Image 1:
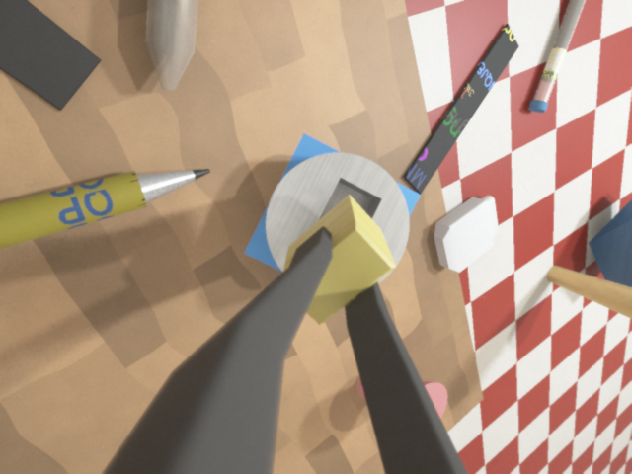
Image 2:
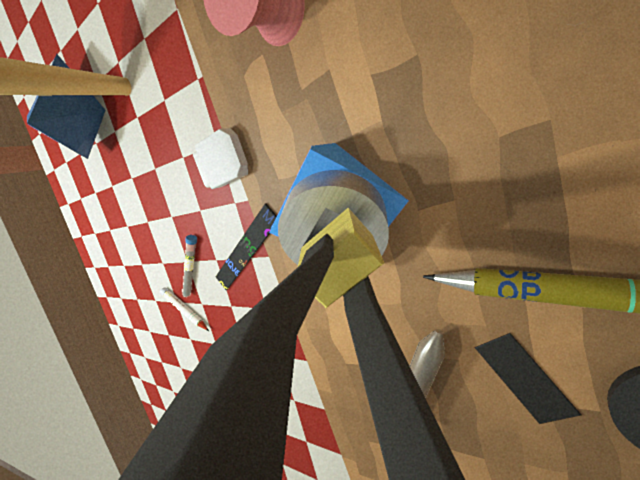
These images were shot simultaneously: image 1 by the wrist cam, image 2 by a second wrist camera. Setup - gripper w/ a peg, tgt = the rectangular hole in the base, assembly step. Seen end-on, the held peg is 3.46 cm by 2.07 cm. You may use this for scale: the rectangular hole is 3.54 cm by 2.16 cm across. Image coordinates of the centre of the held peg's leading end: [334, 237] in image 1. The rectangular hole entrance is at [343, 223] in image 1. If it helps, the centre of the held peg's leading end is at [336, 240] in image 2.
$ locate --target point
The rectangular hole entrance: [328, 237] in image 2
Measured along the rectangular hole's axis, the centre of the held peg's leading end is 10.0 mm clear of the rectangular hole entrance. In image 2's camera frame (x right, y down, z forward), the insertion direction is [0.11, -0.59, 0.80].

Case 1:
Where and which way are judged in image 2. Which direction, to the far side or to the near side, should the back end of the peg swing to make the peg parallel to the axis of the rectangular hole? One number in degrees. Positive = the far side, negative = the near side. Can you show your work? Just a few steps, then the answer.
If it were straight, the peg would be seen about 36° from end-on
It's seen about 20° from end-on
Its back end leans 36 - 20 = 16° to the near side, so its leading end points to the far side
=> 16
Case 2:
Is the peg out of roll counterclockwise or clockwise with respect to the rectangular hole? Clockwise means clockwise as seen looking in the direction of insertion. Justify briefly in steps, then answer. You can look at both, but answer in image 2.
Across its leading end, its midline runs from [315, 258] to [358, 222]
Matched to the rectangular hole, that would run from [323, 263] to [350, 216]
So it's rolled about 20° clockwise
=> clockwise
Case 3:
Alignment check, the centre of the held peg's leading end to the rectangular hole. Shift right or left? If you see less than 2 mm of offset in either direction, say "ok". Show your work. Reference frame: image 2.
Leading end at [336, 240], rectangular hole at [328, 237]
Gap along the axis ≈ 10.0 mm
Pushed straight in, it lands at [337, 230]
Its miss has a component of 8.4 px right
Scale that way ≈ 1.69 px/mm
Offset = 8.4 / 1.69 = 5.0 mm
=> left
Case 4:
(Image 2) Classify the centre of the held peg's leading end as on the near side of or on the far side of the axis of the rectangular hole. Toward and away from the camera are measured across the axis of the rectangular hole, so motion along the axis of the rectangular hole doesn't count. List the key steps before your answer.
Leading end at [336, 240], rectangular hole at [328, 237]
Gap along the axis ≈ 10.0 mm
Pushed straight in, it lands at [337, 230]
Its miss has a component of 8.4 px to the near side
Scale that way ≈ 1.38 px/mm
Offset = 8.4 / 1.38 = 6.1 mm
=> near side
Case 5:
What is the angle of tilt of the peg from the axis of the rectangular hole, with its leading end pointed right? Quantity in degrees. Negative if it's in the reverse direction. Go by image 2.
-3
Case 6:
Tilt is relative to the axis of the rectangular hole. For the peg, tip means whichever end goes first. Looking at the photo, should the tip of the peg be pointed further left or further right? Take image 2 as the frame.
It should be pointed further right.
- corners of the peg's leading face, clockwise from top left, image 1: [292, 245], [348, 197], [376, 228], [320, 273]
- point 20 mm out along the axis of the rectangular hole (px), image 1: [350, 225]
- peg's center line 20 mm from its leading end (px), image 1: [335, 255]
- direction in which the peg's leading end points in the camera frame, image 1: [0.02, -0.34, 0.94]
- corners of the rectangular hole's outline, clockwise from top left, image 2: [325, 207], [359, 223], [330, 264], [300, 250]
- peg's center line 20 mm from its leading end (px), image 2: [337, 254]
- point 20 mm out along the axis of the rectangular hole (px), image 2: [325, 258]
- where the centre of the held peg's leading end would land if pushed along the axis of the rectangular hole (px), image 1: [331, 235]
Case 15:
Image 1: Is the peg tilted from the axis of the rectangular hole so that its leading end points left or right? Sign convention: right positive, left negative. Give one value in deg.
5
